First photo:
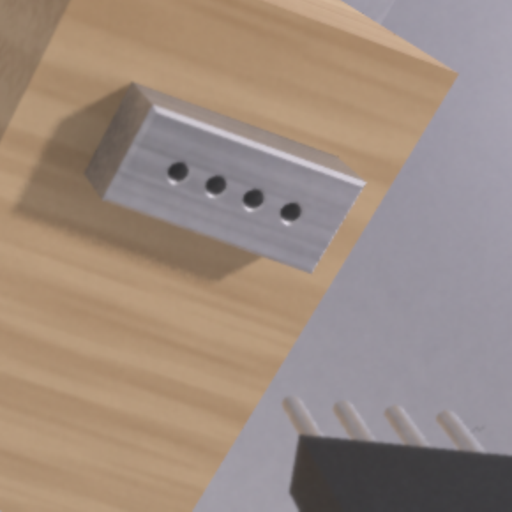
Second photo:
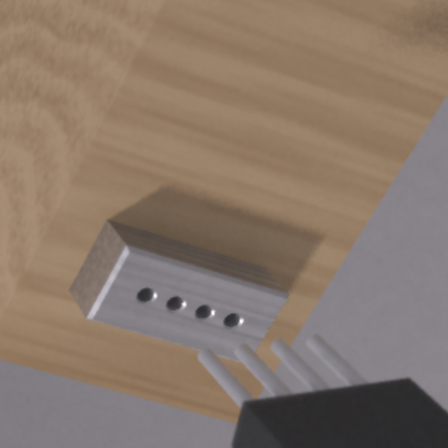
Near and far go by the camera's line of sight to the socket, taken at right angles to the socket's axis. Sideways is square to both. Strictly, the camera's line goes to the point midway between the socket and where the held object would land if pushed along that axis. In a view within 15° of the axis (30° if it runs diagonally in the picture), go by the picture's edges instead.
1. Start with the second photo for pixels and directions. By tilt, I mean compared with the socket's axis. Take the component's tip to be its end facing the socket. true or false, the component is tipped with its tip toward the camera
true
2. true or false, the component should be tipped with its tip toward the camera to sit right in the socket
false
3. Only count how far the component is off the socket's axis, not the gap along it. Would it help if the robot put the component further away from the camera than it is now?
Yes
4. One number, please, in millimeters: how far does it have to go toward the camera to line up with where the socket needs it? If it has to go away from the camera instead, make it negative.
-8.9 mm
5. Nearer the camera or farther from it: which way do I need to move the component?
Farther from it.
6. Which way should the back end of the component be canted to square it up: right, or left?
It should be canted left.
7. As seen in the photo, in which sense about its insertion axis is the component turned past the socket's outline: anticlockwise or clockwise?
anticlockwise
